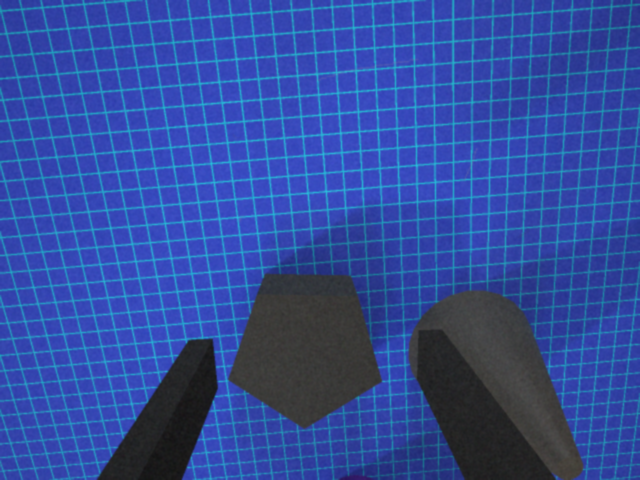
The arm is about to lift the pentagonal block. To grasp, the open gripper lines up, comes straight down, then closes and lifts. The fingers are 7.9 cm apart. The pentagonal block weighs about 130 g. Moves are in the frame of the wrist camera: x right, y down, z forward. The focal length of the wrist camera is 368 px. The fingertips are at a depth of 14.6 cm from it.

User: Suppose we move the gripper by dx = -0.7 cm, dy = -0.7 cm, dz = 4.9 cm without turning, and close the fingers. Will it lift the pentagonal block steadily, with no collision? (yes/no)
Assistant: yes

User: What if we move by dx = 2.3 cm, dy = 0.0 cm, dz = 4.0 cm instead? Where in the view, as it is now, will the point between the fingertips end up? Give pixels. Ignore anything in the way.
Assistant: [363, 331]

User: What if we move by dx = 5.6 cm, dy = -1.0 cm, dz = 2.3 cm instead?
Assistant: [440, 318]

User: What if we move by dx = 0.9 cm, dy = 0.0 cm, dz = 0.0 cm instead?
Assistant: [339, 357]
